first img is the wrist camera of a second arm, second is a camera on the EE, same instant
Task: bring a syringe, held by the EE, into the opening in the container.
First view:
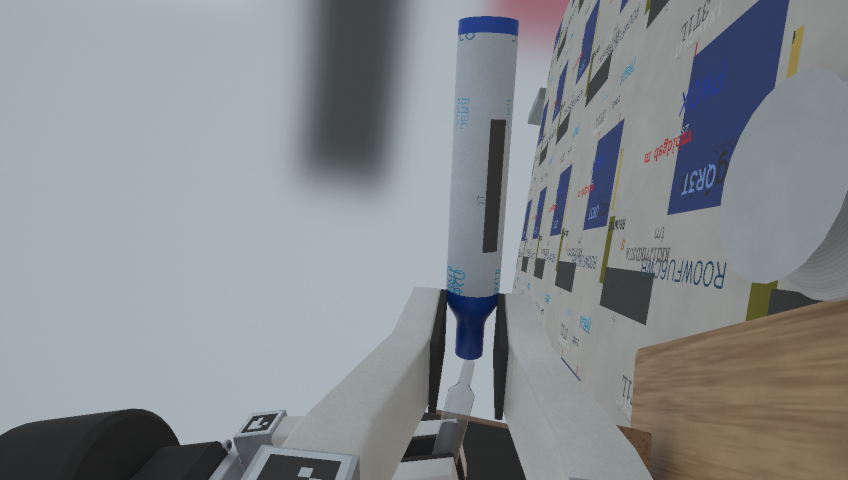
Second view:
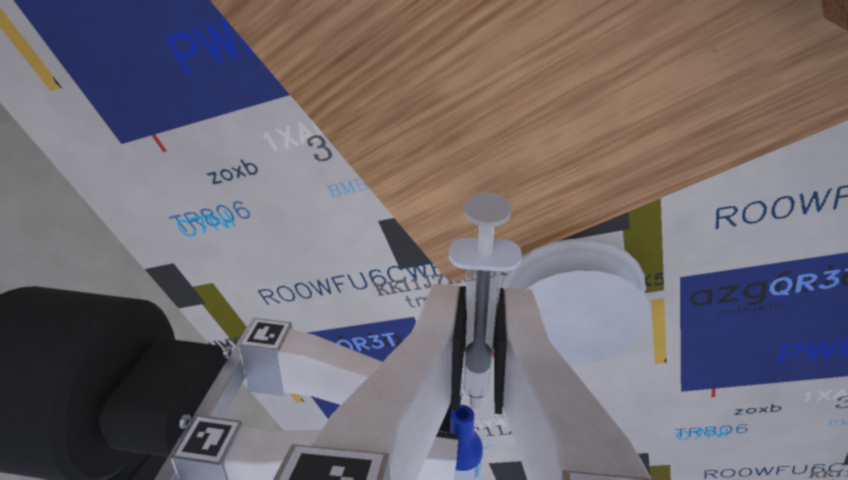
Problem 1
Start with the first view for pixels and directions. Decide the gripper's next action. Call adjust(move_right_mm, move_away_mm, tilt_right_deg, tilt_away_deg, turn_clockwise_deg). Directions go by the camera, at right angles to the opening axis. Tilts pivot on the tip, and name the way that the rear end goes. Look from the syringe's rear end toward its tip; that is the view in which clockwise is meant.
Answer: adjust(-0.5, -4.5, 10, -1, 0)
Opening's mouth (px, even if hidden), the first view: x=468, y=353
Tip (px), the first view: x=469, y=361
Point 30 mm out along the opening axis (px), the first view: x=463, y=434
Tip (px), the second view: x=475, y=404
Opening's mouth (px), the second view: x=462, y=413
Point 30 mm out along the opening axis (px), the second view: x=463, y=356
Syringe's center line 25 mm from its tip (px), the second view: x=477, y=366
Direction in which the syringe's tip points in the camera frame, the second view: [0.04, 0.73, 0.68]
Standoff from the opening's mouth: 5.1 mm
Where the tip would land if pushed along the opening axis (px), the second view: x=474, y=413
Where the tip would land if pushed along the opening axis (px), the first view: x=470, y=347
